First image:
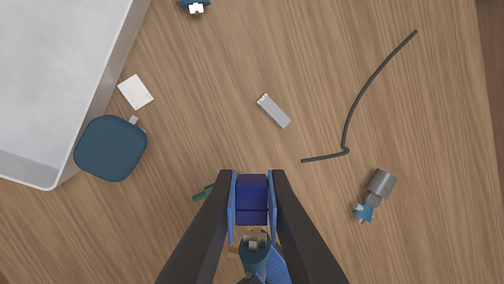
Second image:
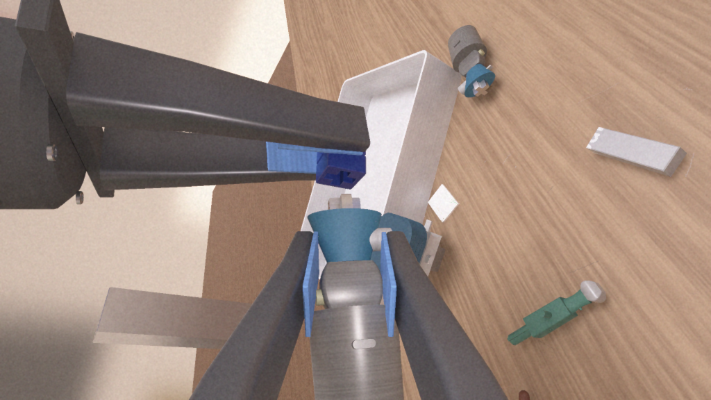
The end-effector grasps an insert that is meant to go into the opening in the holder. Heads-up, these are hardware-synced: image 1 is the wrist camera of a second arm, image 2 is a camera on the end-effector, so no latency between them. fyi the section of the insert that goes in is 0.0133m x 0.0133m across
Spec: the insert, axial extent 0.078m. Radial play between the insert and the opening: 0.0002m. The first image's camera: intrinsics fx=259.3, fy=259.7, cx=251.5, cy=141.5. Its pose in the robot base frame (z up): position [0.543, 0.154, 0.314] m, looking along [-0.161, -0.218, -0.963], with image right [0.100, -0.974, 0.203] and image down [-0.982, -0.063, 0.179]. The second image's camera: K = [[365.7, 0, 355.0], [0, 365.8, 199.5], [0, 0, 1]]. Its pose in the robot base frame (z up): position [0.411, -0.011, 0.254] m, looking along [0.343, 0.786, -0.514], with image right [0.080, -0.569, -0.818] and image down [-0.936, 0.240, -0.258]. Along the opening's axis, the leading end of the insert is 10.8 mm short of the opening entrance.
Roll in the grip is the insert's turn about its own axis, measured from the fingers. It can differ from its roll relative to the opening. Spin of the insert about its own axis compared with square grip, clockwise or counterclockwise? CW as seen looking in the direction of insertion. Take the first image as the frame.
clockwise
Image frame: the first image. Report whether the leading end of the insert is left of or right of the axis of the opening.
right
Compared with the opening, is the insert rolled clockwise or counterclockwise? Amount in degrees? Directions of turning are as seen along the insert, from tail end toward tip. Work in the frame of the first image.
12 degrees counterclockwise
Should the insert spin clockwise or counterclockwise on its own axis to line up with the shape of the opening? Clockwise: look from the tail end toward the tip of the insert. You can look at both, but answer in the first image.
clockwise
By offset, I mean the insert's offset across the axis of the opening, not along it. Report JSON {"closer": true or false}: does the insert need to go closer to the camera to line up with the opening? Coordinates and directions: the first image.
{"closer": true}
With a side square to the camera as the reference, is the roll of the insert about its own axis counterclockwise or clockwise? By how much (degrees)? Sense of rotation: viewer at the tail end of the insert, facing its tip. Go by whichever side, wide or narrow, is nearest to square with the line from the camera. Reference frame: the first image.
11 degrees counterclockwise
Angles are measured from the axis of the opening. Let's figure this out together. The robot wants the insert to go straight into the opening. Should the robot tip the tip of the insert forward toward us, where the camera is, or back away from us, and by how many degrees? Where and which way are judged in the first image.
Back away from us, 5 degrees.
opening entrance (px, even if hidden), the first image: [252, 217]
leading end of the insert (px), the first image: [255, 233]
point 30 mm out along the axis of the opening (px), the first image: [252, 263]
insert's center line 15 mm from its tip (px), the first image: [254, 255]
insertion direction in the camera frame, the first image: [0.00, -0.98, -0.21]
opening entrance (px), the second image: [340, 178]
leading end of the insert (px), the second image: [343, 199]
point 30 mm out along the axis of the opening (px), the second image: [339, 243]
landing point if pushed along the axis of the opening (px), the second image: [343, 177]
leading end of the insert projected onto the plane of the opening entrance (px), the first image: [255, 217]
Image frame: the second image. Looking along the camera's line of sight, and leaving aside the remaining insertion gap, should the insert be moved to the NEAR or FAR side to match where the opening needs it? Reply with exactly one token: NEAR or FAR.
FAR
